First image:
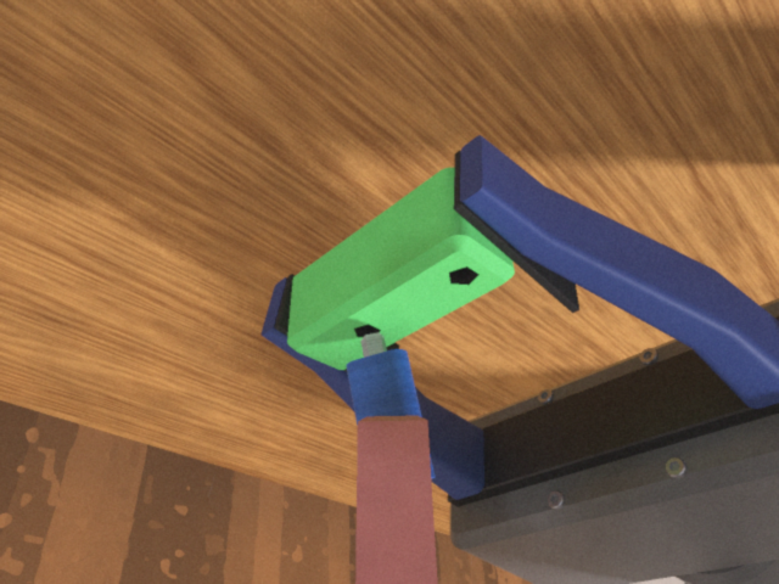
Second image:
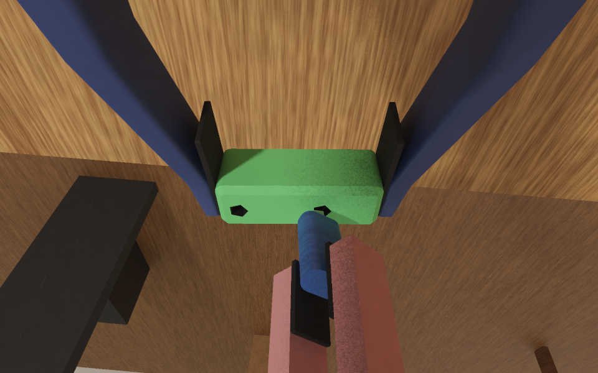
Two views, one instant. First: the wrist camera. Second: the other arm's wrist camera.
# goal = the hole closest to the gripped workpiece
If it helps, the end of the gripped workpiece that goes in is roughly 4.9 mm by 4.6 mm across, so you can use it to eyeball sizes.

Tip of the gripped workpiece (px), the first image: (372, 336)
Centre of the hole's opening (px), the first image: (367, 331)
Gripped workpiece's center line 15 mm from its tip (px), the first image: (387, 409)
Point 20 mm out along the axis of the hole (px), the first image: (366, 422)
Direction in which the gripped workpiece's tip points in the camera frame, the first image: [-0.20, -0.90, 0.38]
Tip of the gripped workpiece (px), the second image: (317, 215)
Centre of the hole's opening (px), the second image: (321, 211)
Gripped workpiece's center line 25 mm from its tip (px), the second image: (324, 273)
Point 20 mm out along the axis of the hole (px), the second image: (324, 268)
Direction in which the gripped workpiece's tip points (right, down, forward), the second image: [-0.03, -0.49, 0.87]
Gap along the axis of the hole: 1.9 mm
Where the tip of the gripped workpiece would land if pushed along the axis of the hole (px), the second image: (316, 211)
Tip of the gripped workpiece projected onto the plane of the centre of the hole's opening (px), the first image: (372, 328)

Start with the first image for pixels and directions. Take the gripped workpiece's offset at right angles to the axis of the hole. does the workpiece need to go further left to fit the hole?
yes

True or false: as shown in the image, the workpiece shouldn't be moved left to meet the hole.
False

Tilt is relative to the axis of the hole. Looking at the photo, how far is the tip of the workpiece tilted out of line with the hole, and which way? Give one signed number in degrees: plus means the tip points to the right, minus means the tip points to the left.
-11°

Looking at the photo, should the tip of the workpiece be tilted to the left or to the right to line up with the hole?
To the right.

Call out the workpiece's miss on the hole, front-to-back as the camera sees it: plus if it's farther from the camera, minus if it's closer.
-1.0 mm

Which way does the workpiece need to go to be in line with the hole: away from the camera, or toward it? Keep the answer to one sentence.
It needs to go away from the camera.

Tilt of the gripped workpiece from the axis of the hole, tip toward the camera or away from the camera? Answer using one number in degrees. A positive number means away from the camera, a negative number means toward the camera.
-13

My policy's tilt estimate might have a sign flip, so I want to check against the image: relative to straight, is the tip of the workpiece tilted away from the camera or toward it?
The tip is tilted toward the camera.

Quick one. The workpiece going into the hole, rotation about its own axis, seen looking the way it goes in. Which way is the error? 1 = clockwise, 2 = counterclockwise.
1

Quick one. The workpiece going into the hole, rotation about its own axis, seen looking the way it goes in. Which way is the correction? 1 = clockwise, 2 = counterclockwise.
2
